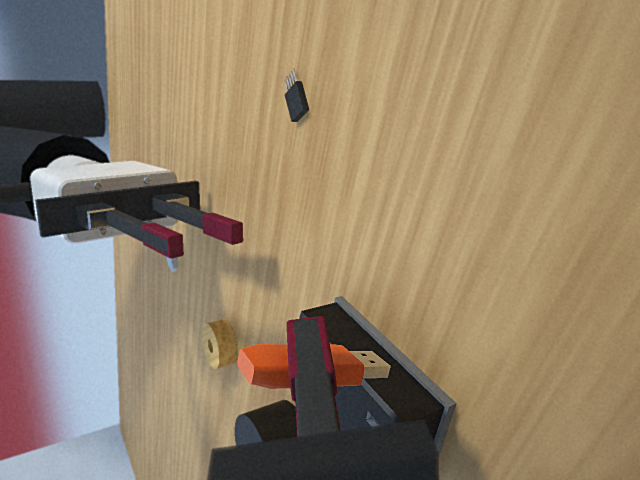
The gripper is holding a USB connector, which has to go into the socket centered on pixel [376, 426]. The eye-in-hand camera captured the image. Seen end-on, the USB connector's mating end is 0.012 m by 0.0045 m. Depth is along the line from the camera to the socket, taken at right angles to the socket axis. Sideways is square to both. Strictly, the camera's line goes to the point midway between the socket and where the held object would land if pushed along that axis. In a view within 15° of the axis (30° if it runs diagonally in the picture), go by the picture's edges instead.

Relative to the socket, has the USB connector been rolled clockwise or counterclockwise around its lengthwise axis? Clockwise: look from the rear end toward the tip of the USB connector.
counterclockwise
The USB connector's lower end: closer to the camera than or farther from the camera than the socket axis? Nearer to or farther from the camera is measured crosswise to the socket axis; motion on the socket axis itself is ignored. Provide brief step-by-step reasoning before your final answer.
Tip at (379, 364), socket at (376, 426)
Gap along the axis ≈ 8.0 mm
Pushed straight in, it lands at (397, 358)
Its miss has a component of 44.6 px closer to the camera
Scale that way ≈ 1.5 px/mm
Offset = 44.6 / 1.5 = 29.7 mm
Answer: closer
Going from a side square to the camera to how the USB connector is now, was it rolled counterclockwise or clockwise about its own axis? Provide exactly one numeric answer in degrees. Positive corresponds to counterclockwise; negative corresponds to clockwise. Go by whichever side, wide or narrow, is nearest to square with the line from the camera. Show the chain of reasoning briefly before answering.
Across its tip, its midline runs from (378, 370) to (381, 358)
Square to the camera, that would run from (380, 370) to (379, 357)
So it's rolled about 26° clockwise
Answer: -26
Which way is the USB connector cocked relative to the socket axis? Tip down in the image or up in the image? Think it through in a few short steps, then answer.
Tip at (379, 364)
30 mm back along its center line: (303, 365)
If it were straight, that would be at (305, 389)
The difference has a component of 23.5 px up in the image
At about 3.24 px/mm, that's 23.5 / 3.24 = 7.3 mm
Its rear end leans asin(7.3 / 30) = 14° that way, so its tip points down in the image
Answer: down
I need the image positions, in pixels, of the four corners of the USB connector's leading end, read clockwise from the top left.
(372, 350), (391, 365), (388, 378), (369, 362)
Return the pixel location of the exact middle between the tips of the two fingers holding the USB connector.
(309, 355)
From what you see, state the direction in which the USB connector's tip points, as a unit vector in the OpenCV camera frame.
[0.87, 0.11, 0.48]
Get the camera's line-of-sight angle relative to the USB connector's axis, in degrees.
54
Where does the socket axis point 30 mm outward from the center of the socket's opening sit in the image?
(310, 454)
